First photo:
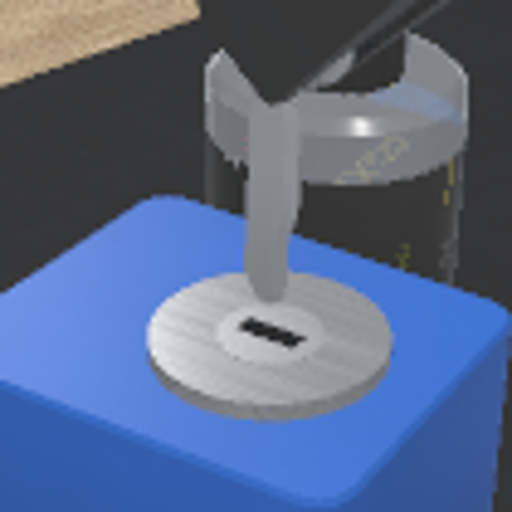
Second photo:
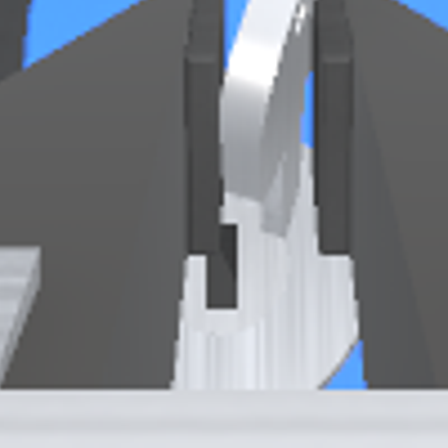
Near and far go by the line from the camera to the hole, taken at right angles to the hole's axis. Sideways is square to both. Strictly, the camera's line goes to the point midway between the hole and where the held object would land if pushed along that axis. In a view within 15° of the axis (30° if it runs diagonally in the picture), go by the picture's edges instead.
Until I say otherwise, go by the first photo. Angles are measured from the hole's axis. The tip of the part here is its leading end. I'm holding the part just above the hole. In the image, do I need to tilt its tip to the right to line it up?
Yes
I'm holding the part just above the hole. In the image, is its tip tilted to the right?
No
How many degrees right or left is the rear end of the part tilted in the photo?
2° right.
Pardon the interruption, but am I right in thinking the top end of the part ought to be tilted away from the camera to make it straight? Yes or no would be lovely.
No
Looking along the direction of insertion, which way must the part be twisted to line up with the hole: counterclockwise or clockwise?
counterclockwise
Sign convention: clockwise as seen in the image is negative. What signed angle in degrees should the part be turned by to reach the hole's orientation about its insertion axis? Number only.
17
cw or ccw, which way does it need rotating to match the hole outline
ccw
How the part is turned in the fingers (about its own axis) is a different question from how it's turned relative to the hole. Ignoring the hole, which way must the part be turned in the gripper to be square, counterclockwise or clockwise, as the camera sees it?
It must be turned counterclockwise in the gripper.
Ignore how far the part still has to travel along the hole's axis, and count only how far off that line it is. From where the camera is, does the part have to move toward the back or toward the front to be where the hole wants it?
front
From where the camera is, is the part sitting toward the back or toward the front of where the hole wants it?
back
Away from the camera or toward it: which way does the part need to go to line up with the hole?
toward
